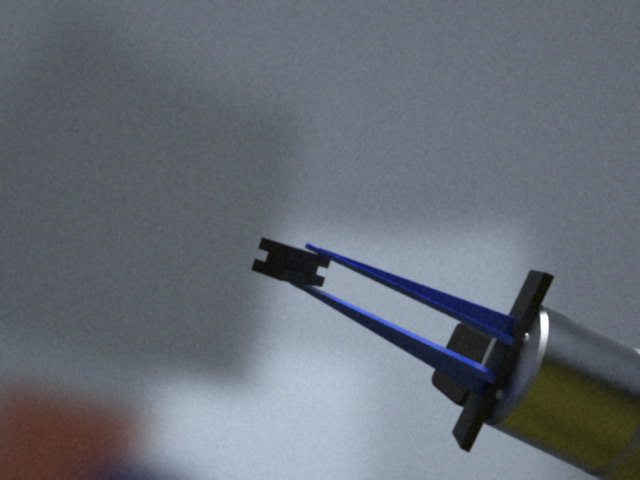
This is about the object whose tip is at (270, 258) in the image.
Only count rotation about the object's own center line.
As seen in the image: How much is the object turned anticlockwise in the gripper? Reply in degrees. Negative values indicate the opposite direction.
+8
